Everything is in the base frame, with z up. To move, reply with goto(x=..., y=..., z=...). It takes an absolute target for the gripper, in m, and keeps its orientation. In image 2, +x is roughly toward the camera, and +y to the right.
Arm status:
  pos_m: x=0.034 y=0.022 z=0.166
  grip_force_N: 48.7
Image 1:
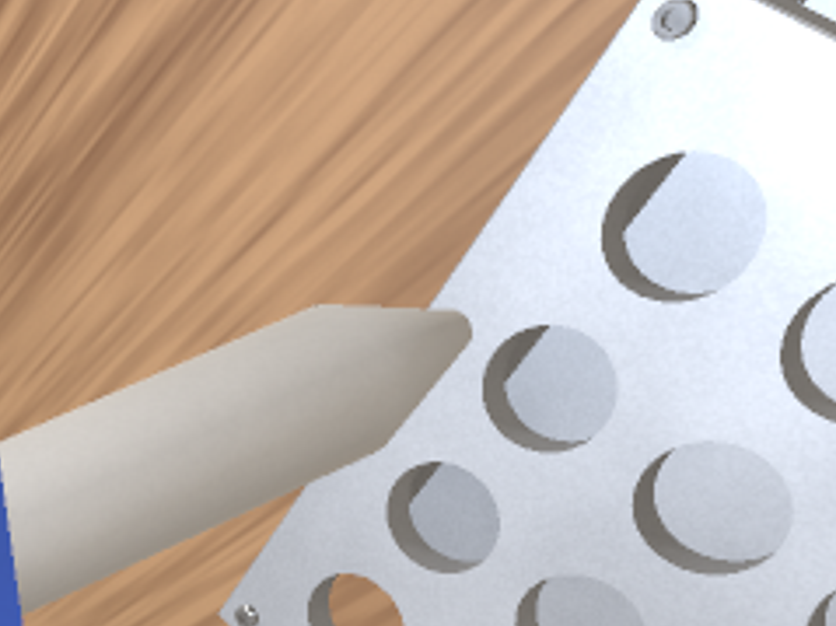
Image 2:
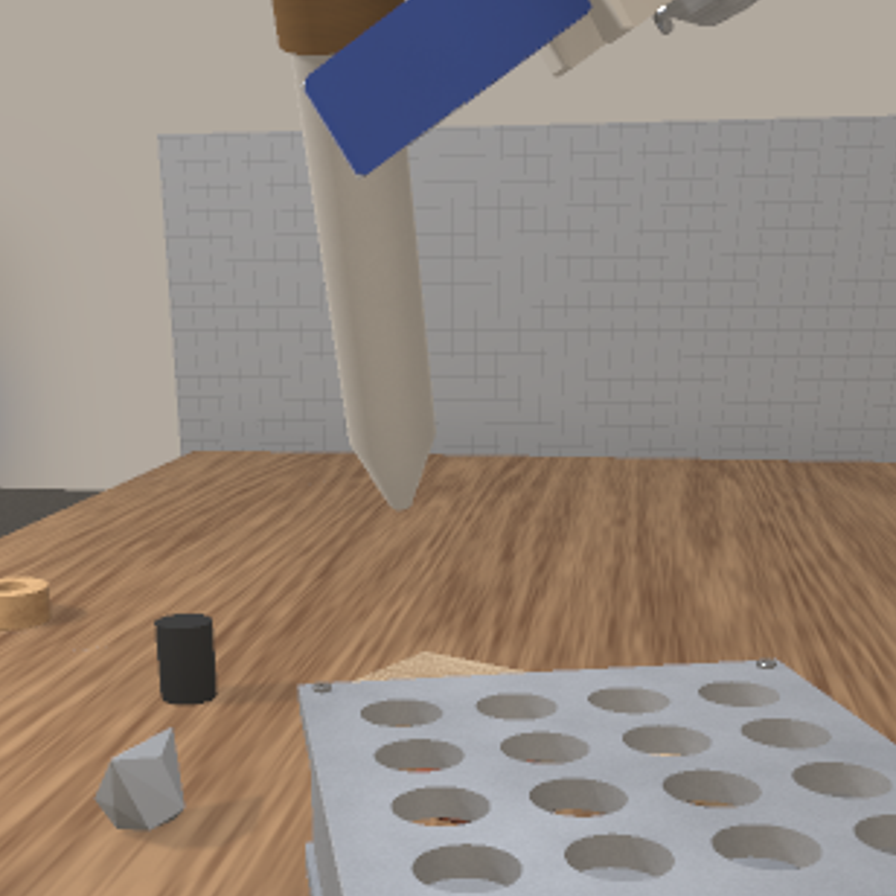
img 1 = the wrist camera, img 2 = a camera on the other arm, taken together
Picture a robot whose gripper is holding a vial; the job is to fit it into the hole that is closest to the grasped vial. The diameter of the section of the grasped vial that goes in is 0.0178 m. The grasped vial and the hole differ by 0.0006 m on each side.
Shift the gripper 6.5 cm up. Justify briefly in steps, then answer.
Now at x=0.034 y=0.022 z=0.166
Move by x=0.000 y=0.000 z=0.065
x: 0.034 + 0.000 = 0.034
y: 0.022 + 0.000 = 0.022
z: 0.166 + 0.065 = 0.231
Answer: goto(x=0.034, y=0.022, z=0.231)
